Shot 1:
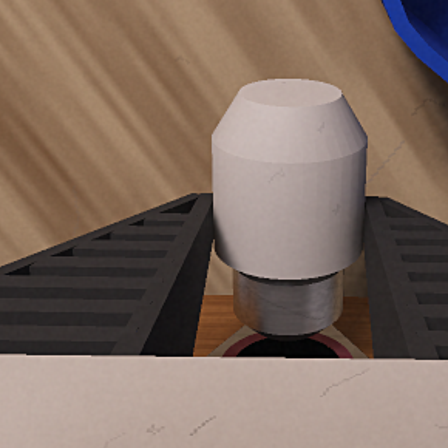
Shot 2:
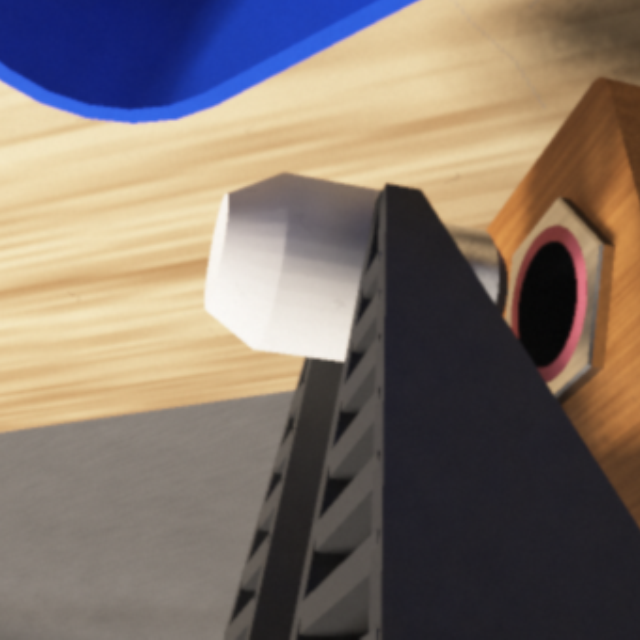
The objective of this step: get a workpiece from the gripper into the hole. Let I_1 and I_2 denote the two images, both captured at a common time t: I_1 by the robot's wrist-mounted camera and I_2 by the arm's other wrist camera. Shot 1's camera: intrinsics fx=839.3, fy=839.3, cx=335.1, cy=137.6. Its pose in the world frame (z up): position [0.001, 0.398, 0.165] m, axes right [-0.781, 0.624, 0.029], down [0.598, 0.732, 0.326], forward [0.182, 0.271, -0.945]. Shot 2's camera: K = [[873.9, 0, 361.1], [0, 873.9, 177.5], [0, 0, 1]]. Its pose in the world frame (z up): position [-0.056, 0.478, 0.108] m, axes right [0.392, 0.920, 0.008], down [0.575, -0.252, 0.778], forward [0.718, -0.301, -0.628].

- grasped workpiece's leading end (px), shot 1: (288, 319)
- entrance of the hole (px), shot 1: (287, 365)
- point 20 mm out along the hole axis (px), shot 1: (288, 260)
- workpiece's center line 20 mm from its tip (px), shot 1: (289, 209)
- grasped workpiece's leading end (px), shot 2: (489, 294)
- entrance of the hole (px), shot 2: (545, 303)
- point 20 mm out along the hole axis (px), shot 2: (417, 282)
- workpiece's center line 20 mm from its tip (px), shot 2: (355, 273)
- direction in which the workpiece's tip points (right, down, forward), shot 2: [0.96, 0.18, 0.23]
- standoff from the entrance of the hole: 9.0 mm
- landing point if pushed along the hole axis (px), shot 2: (546, 304)
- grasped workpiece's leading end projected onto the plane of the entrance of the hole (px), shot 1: (287, 366)
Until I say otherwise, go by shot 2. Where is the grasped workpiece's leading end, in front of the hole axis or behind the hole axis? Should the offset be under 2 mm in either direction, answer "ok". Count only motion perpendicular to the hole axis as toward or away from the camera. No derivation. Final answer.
ok
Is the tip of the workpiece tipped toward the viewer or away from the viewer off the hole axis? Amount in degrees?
0°
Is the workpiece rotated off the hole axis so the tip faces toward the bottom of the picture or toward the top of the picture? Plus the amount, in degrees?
0°
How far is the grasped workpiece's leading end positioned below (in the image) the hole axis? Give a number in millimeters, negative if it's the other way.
0.1
